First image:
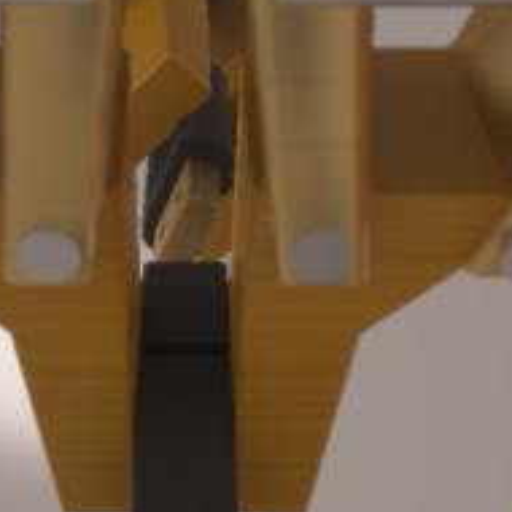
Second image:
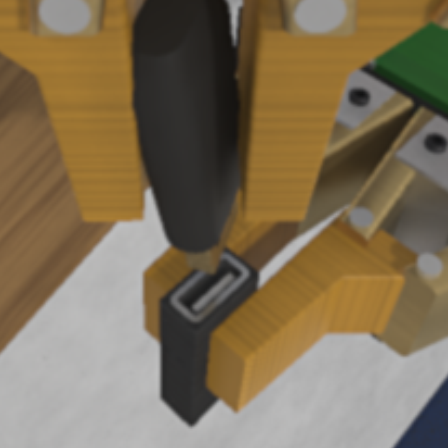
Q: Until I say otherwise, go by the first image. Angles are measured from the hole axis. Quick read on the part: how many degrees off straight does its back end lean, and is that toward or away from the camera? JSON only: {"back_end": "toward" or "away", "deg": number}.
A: {"back_end": "away", "deg": 11}

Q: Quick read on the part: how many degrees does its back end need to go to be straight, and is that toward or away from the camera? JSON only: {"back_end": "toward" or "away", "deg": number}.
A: {"back_end": "toward", "deg": 11}

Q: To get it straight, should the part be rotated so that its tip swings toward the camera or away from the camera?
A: Away from the camera
